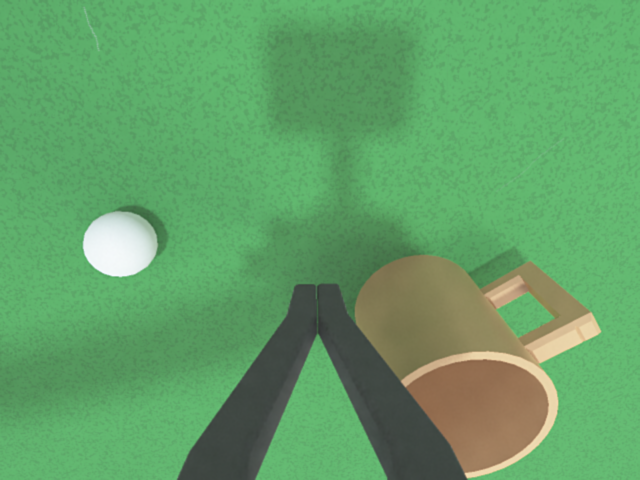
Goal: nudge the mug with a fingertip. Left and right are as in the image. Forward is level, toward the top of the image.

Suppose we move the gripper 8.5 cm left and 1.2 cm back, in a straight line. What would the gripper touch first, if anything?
Nothing

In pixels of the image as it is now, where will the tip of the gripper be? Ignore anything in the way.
[109, 322]
